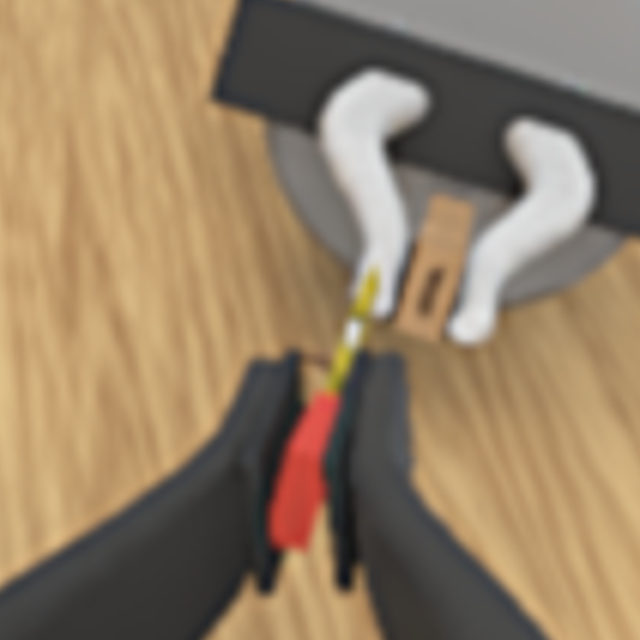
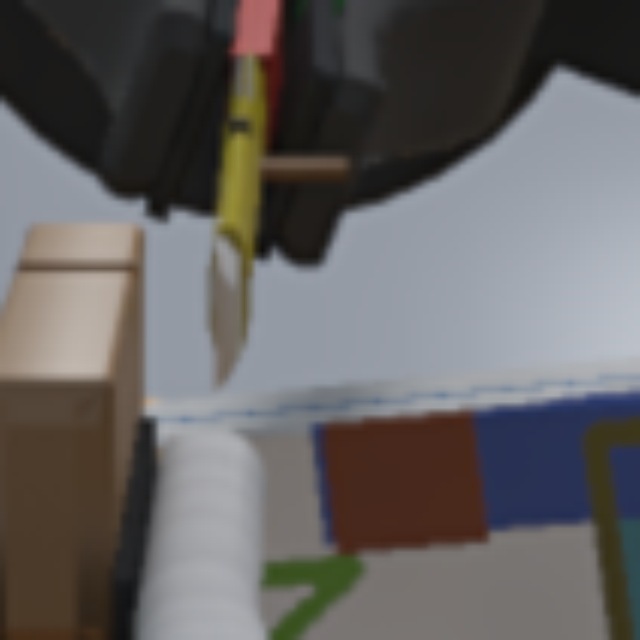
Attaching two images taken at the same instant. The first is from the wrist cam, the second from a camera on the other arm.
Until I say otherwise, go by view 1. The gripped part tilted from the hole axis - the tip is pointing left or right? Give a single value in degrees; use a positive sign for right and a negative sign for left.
0
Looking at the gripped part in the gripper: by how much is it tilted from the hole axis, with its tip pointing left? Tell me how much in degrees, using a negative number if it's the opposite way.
0
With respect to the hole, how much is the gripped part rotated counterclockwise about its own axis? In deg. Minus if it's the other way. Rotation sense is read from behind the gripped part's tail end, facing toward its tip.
+1
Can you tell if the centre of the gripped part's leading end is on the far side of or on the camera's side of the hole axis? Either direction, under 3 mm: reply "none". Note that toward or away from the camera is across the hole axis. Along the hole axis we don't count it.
none
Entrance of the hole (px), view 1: [429, 293]
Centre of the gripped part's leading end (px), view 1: [373, 280]
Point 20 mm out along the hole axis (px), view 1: [416, 351]
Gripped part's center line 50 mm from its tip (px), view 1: [317, 445]
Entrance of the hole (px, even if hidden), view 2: [86, 337]
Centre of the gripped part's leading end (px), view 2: [225, 330]
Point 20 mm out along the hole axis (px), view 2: [113, 223]
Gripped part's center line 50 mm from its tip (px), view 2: [250, 85]
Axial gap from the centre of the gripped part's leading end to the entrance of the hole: 1.5 mm
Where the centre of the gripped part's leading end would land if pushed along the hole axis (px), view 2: [224, 340]
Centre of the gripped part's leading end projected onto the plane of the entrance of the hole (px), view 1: [374, 276]
